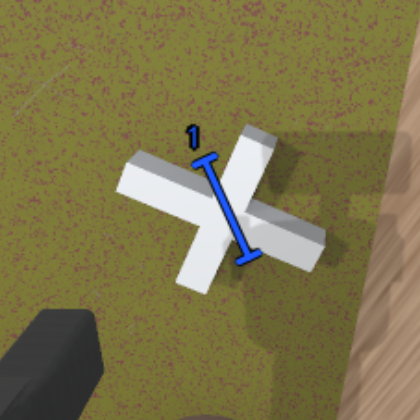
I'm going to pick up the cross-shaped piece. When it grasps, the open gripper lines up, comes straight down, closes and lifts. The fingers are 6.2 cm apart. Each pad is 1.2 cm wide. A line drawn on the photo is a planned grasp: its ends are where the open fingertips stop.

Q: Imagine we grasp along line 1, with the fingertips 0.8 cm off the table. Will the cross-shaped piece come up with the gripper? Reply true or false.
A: true
